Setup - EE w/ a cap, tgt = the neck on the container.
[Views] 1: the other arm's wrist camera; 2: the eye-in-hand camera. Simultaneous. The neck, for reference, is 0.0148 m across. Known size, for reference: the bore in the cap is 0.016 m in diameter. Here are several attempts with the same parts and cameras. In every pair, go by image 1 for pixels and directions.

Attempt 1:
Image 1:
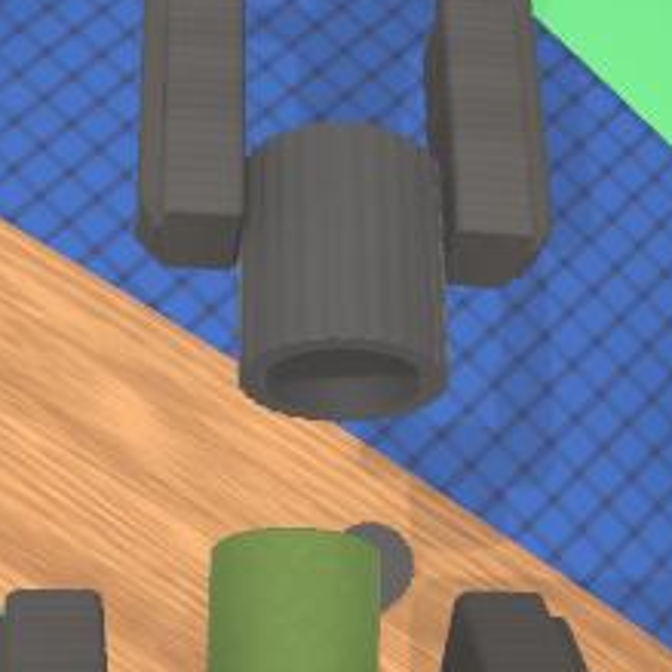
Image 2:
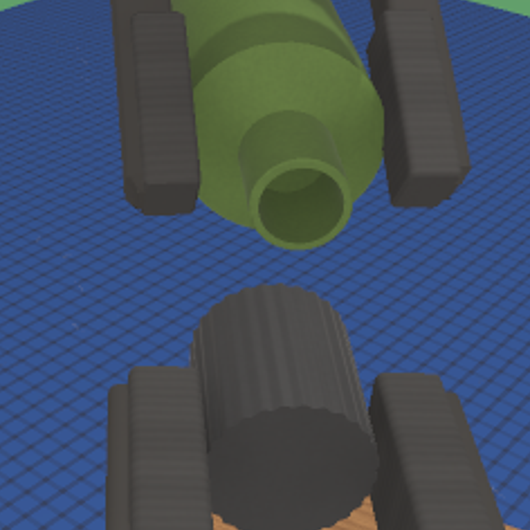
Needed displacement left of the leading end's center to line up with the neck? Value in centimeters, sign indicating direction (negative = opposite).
0.44

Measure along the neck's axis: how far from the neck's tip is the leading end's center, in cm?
2.05 cm

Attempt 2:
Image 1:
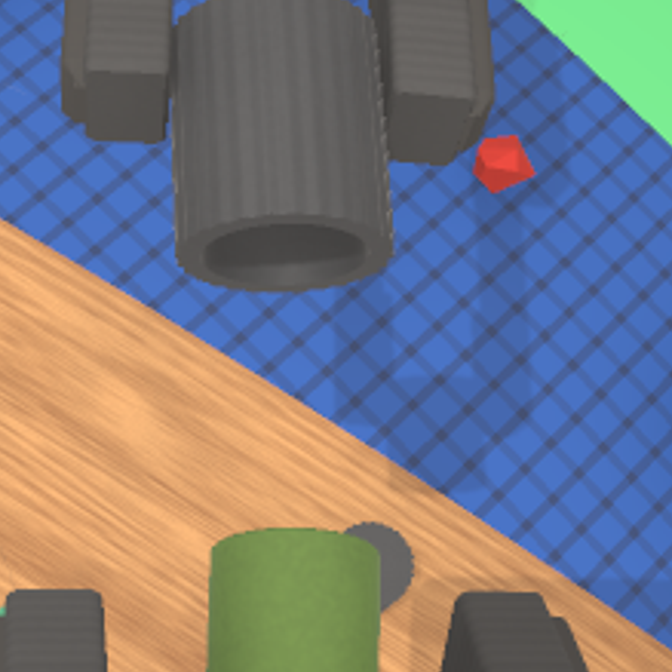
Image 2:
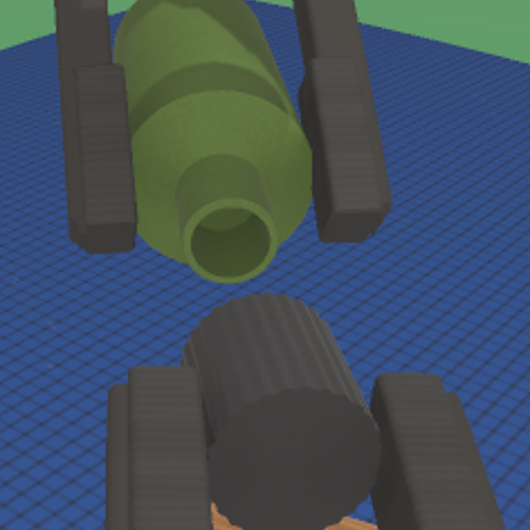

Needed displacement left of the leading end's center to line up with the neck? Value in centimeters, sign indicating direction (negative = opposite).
-0.10

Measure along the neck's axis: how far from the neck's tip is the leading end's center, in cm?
2.96 cm

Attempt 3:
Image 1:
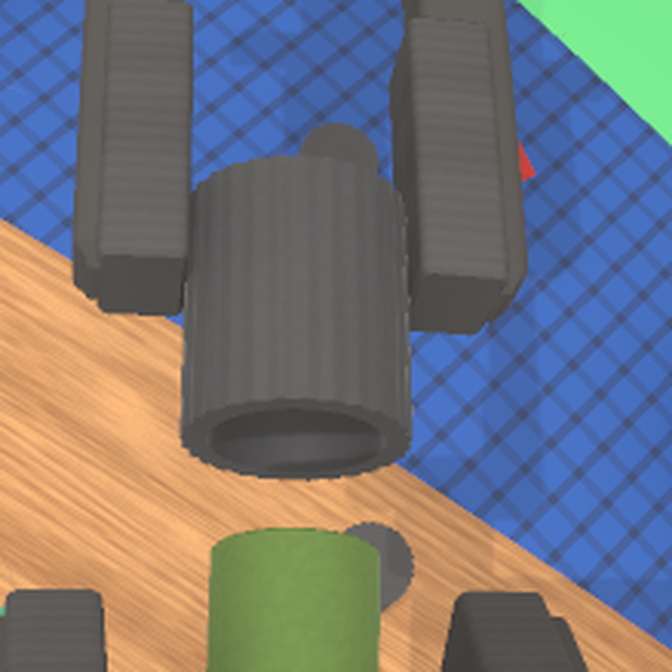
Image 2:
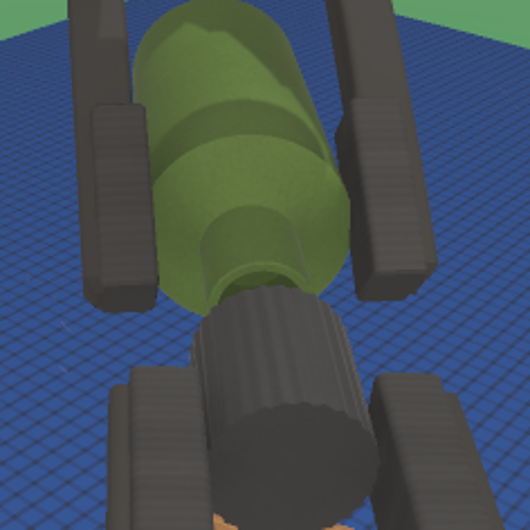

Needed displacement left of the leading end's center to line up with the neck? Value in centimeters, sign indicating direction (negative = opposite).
0.00

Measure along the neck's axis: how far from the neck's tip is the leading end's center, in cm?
1.02 cm
